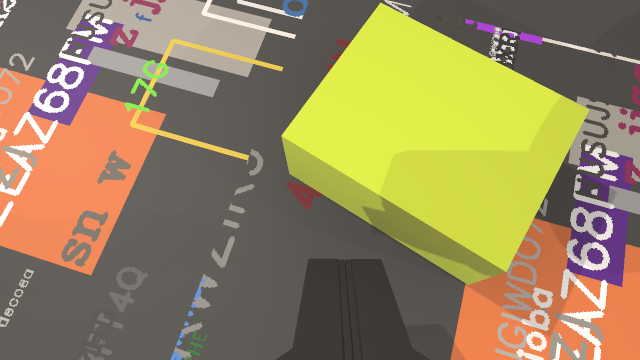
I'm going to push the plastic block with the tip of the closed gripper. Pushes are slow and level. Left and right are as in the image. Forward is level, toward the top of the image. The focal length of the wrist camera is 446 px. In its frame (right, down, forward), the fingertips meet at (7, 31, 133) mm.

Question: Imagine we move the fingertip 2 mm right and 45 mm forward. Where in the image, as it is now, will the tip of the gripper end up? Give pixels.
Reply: (347, 144)

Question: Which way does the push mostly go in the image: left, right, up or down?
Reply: up

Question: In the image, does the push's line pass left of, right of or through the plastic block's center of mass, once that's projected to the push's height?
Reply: Left of it

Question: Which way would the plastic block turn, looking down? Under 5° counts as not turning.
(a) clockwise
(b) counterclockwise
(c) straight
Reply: a

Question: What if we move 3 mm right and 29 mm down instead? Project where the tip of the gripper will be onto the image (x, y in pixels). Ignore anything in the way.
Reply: (349, 291)
